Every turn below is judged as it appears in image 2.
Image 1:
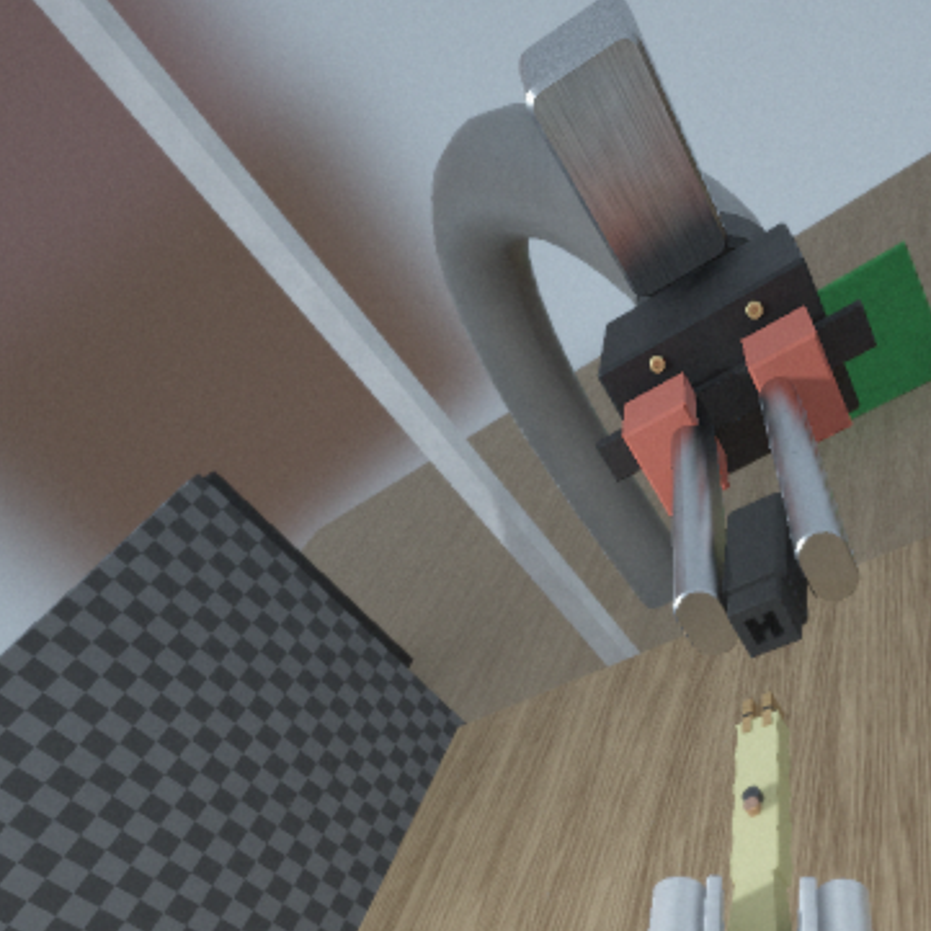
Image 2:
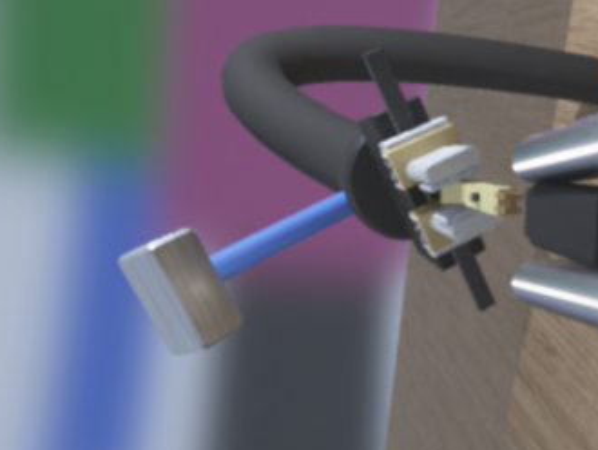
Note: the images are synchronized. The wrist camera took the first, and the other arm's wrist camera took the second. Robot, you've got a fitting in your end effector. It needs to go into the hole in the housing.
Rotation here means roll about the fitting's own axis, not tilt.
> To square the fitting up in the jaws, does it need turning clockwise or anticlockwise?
anticlockwise
